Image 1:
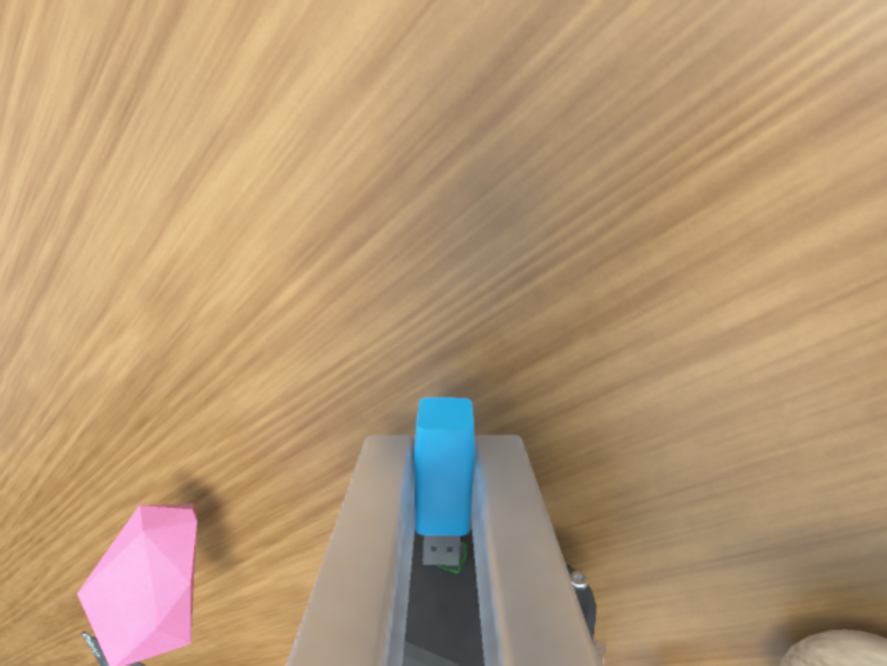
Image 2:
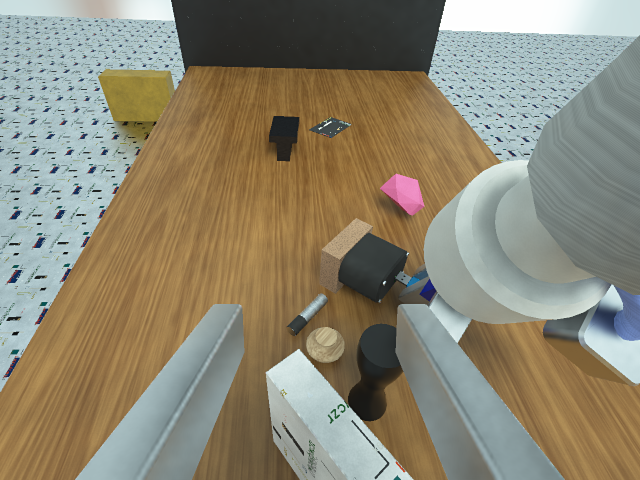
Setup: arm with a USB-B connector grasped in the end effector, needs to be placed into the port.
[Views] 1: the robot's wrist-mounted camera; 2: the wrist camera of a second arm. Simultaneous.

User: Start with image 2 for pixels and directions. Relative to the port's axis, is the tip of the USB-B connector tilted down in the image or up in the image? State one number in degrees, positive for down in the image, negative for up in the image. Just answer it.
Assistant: -3

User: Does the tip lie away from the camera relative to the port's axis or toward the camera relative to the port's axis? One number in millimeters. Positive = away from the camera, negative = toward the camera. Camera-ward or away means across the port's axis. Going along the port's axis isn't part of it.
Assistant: +0.3

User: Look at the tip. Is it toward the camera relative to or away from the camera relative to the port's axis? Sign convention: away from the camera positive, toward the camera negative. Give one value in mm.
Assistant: +0.3

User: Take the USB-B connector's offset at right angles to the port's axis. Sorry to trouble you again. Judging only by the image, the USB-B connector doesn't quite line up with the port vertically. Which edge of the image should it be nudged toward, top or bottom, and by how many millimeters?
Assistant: Bottom, 1.4 mm

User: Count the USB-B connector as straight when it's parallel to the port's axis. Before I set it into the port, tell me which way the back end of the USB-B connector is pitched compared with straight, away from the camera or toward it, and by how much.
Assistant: Toward the camera by 3°

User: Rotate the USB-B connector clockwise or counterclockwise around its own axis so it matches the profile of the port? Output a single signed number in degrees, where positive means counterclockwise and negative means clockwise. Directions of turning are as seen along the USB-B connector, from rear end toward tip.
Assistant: -25

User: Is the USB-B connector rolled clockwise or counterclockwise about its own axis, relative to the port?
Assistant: Counterclockwise

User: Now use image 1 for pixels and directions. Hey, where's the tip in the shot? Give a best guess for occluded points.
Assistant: [441, 552]

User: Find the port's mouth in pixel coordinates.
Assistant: [447, 553]

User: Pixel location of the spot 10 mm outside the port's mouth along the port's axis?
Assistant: [445, 522]

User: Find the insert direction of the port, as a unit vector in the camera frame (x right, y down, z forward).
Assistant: [0.05, 0.87, 0.49]

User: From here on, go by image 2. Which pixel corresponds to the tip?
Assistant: [397, 275]

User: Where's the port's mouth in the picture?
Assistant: [396, 276]

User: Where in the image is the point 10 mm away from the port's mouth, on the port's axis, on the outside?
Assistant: [406, 282]

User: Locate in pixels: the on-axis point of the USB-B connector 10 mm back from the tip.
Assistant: [407, 281]

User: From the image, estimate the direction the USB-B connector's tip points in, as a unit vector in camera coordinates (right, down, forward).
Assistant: [-0.76, -0.47, 0.46]

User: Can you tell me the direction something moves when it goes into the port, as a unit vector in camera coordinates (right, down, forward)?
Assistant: [-0.80, -0.43, 0.41]

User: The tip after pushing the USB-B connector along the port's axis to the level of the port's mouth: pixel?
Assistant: [397, 275]

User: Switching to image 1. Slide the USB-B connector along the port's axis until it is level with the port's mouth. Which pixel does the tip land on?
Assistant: [441, 553]
